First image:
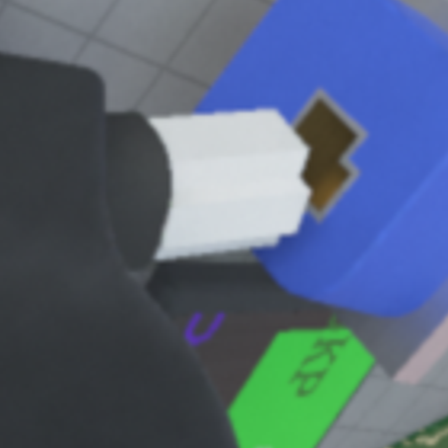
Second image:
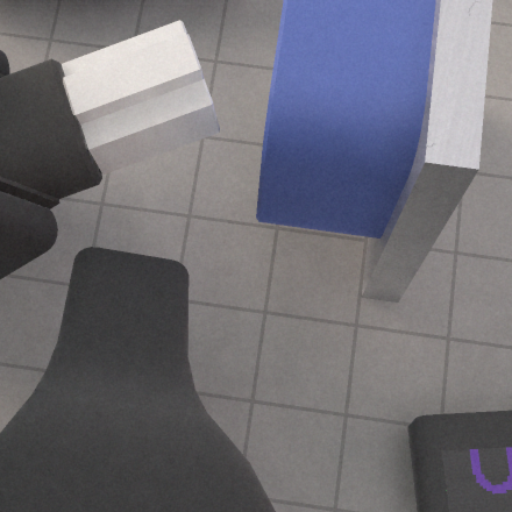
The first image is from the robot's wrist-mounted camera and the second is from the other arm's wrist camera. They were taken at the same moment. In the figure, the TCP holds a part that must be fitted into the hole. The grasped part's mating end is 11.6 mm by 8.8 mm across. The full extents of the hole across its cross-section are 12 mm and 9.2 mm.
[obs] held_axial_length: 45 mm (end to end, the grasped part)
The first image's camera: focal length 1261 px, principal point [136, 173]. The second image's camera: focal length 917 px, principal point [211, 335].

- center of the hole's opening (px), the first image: [304, 160]
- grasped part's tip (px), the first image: [277, 177]
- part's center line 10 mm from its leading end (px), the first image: [188, 186]
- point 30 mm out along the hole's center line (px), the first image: [113, 85]
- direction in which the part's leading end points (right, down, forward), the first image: [0.90, -0.09, 0.44]
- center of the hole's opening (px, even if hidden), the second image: [271, 98]
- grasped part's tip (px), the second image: [201, 76]
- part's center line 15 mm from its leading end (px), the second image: [80, 120]
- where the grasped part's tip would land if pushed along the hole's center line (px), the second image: [272, 85]
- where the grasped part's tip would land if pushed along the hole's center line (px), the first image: [323, 193]
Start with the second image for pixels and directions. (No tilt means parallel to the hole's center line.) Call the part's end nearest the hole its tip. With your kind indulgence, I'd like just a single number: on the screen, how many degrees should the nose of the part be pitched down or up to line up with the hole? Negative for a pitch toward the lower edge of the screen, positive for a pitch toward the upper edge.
-27°
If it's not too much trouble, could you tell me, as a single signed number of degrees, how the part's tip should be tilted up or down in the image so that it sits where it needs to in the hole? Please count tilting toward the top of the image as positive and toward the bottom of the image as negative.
-27°
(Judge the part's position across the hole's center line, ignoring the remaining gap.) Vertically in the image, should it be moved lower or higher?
Lower
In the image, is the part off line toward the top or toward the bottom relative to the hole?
Toward the top
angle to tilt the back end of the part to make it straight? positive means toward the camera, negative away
-8°
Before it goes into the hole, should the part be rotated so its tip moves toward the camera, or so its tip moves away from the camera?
It should be rotated so its tip moves toward the camera.
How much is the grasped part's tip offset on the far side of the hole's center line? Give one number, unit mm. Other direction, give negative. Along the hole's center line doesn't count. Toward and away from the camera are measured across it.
-4.4
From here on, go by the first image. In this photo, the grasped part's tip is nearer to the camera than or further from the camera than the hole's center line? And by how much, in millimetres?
3.8 mm nearer
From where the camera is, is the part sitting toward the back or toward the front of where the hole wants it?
front
